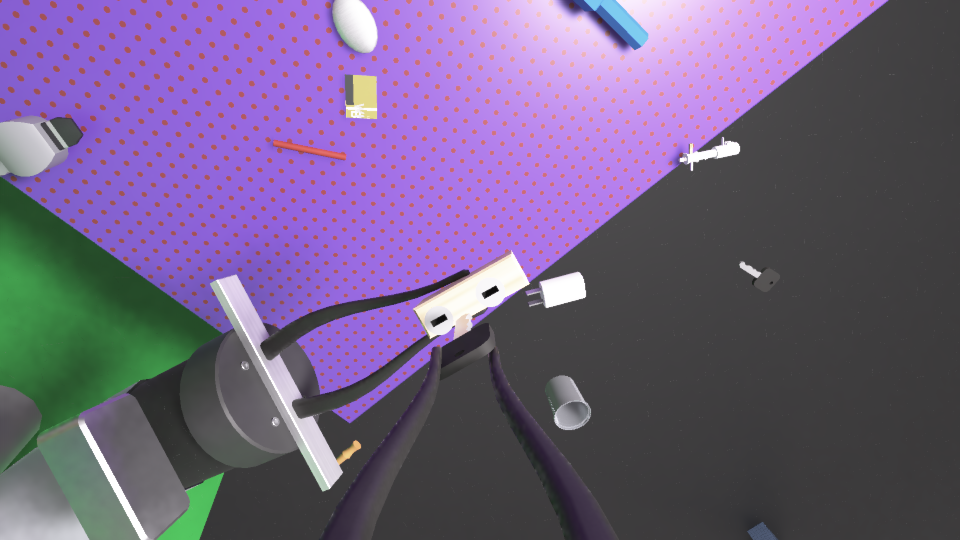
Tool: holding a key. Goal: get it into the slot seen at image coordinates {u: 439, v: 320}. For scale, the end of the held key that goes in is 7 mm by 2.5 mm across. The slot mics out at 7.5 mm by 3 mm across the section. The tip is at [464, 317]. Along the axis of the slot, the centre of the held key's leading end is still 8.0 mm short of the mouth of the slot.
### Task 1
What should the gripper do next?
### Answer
Tilt the key's rear end 3 degrees left and 5 degrees up in the image, pivoting on its tip. Move the key 12 mm left and 3 mm down in the image. Then push it straight in.
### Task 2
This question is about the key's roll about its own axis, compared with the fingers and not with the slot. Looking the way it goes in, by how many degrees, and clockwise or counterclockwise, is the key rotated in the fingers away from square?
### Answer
It's rotated 30° counterclockwise away from square.
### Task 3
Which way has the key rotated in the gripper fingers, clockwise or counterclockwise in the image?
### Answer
Counterclockwise
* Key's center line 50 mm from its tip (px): [461, 359]
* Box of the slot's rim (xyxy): [430, 313, 448, 327]
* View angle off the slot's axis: 13 degrees
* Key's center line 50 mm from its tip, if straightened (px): [452, 345]
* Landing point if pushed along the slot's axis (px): [466, 314]
